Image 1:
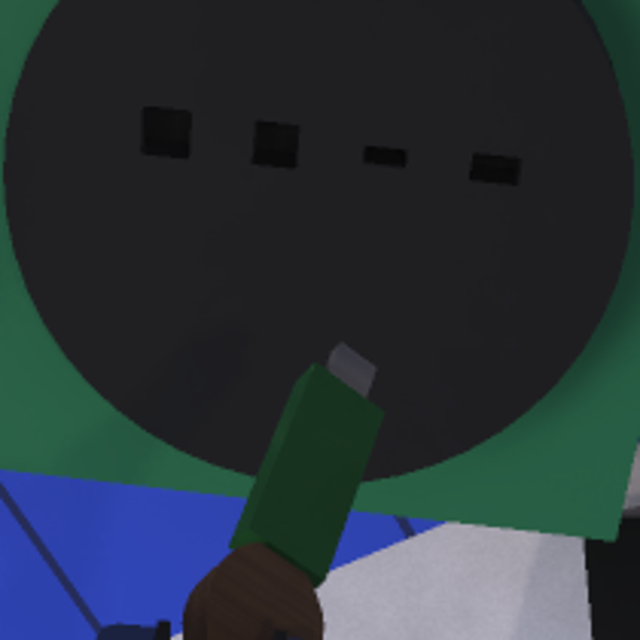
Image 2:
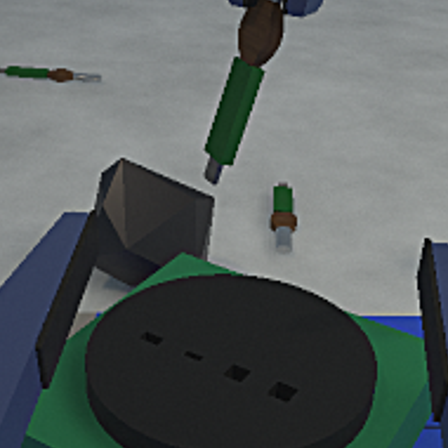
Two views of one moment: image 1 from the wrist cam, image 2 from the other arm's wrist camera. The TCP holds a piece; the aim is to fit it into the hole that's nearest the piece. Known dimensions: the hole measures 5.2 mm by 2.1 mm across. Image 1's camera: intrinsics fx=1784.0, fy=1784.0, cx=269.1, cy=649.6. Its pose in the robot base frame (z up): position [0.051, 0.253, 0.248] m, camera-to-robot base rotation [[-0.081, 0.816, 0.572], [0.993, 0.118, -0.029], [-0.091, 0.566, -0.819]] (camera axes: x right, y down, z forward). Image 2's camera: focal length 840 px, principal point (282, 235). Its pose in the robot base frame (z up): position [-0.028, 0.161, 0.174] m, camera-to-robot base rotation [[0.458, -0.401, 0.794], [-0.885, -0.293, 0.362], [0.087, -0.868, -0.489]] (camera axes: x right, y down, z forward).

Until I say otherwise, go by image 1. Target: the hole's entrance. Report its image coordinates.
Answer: (385, 157)

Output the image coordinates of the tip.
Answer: (354, 358)

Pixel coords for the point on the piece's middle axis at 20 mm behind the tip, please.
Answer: (303, 492)

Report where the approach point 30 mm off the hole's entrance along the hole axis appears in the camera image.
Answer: (374, 251)

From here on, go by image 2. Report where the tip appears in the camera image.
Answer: (210, 180)

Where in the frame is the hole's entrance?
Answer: (193, 355)

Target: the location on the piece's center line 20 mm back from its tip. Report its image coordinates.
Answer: (236, 102)

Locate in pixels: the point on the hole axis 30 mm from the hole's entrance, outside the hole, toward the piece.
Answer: (197, 259)

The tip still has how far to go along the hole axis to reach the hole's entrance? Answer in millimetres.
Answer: 50.7 mm

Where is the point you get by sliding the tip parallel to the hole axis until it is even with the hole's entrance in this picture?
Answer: (201, 350)

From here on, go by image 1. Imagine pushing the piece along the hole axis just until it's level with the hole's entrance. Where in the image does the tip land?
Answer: (376, 179)

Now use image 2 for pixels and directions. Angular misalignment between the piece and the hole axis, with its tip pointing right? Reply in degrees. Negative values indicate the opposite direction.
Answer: -15

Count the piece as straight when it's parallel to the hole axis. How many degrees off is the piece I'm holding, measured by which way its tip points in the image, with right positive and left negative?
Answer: -15°

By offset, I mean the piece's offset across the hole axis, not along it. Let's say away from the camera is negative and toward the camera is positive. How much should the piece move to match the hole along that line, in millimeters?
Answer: +2.1 mm

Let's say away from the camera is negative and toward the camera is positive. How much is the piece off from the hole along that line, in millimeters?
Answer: -2.1 mm

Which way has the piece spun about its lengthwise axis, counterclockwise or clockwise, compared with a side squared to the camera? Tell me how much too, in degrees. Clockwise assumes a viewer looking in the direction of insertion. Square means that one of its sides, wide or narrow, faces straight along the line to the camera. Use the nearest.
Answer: Can't tell exactly from this view: probably between 16° counterclockwise and 68° counterclockwise. A closer look or another angle would help.

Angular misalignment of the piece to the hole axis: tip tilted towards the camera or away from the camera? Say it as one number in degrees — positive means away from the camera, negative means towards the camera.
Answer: -8

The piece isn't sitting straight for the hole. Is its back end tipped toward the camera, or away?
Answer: Away

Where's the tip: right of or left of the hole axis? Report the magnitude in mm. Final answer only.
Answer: 2.2 mm right

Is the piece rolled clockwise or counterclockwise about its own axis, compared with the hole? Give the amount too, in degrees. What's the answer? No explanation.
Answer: 32° clockwise
